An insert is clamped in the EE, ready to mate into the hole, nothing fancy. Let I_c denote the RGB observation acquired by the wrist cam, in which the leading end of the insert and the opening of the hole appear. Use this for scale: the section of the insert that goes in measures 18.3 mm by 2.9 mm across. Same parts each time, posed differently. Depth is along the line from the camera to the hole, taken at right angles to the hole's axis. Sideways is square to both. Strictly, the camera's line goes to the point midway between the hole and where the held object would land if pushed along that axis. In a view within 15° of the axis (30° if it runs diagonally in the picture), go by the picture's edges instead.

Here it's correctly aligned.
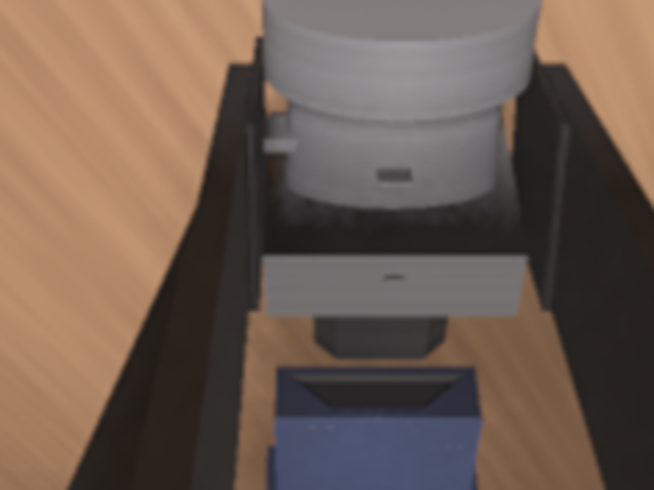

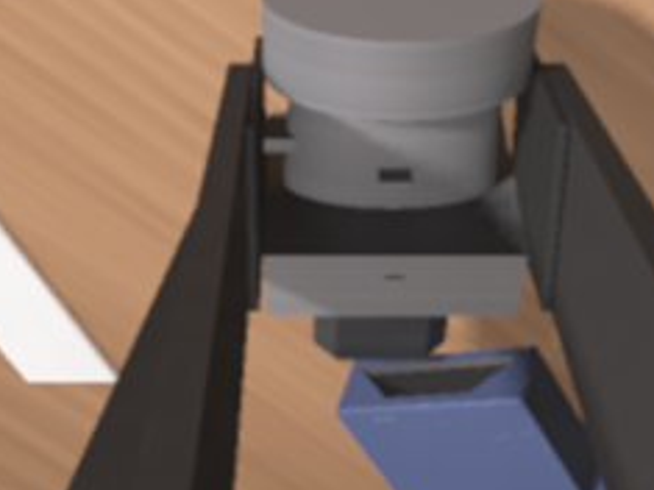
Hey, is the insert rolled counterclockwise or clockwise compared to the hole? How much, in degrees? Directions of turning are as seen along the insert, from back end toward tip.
19° counterclockwise

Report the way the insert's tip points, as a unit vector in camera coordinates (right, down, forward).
[0.00, 0.73, 0.68]

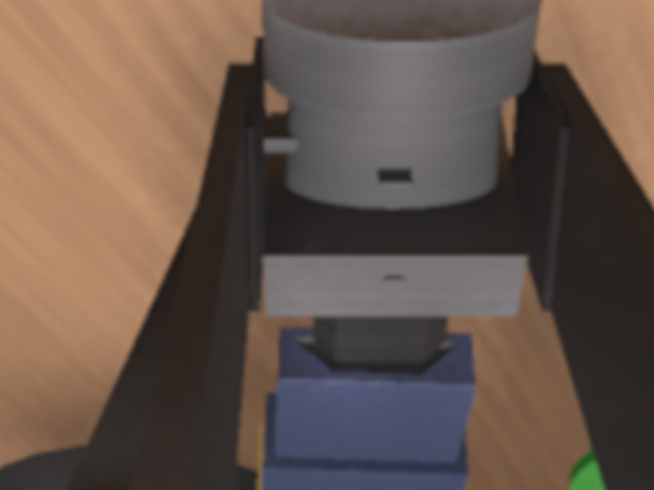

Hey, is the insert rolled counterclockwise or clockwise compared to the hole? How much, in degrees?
1° counterclockwise

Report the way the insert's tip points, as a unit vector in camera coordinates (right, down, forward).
[0.00, 0.73, 0.68]

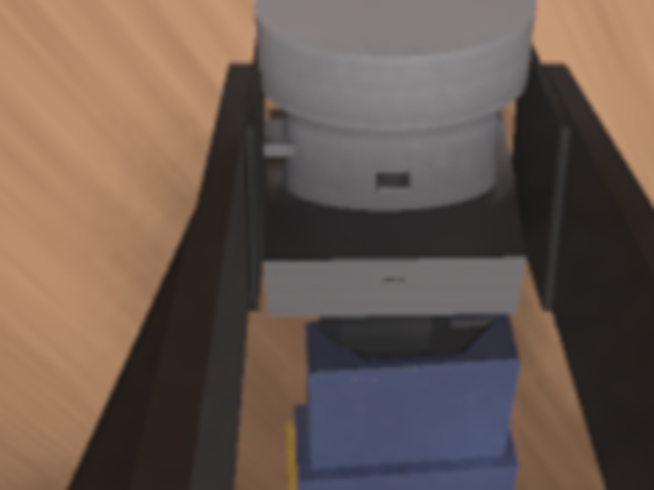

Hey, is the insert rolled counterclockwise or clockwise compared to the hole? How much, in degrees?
4° clockwise

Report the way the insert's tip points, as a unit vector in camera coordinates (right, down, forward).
[0.03, 0.69, 0.72]

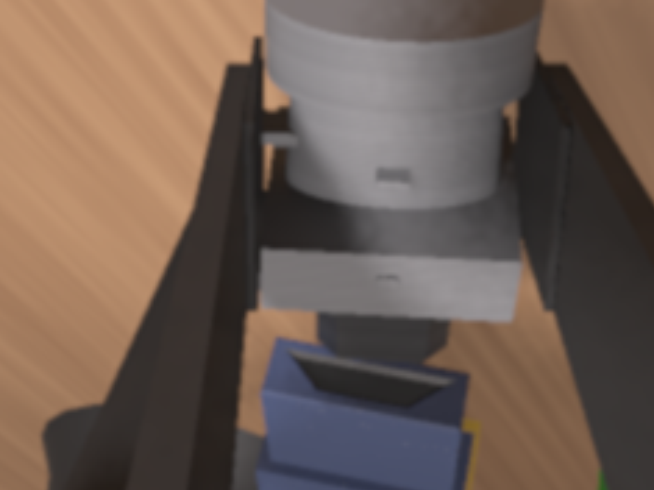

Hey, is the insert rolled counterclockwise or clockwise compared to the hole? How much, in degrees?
9° counterclockwise

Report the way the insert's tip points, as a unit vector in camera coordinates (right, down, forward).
[0.00, 0.73, 0.68]

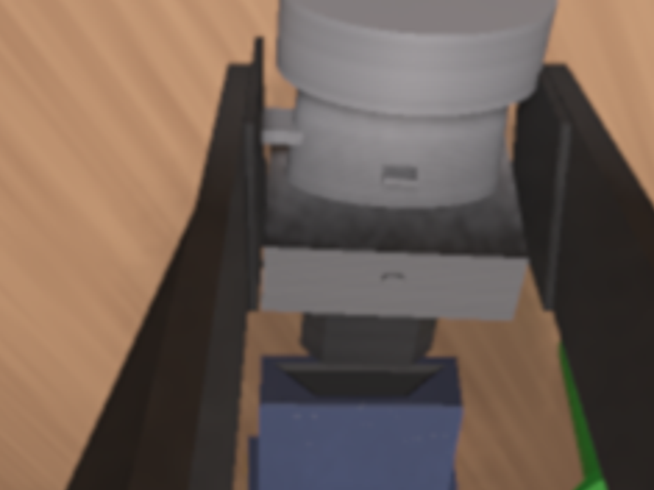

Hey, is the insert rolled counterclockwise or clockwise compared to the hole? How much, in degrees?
1° clockwise

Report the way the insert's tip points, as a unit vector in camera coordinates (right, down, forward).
[-0.06, 0.75, 0.66]

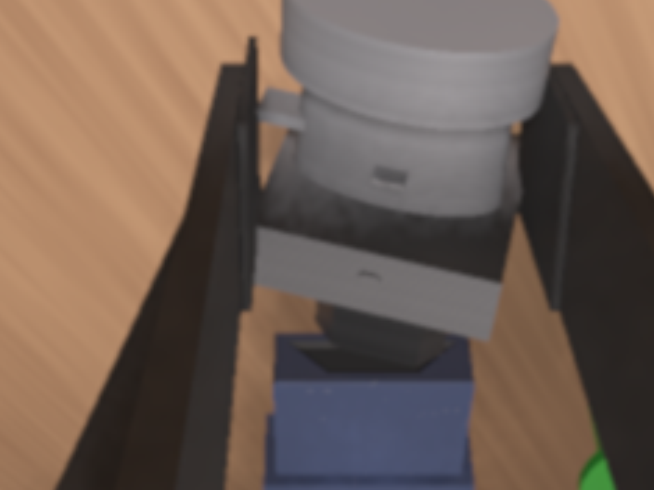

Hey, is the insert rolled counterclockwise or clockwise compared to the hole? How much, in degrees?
16° clockwise

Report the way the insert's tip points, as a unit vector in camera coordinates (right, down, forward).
[-0.04, 0.71, 0.70]

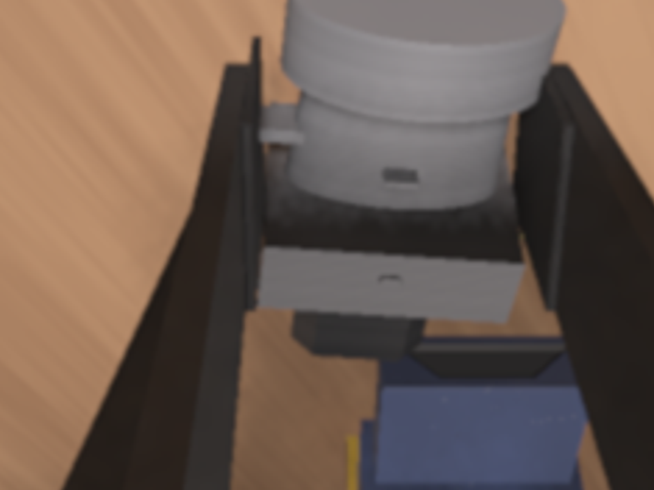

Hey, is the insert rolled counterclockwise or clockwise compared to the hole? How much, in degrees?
0°

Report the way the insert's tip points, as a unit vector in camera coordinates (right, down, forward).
[-0.10, 0.72, 0.68]
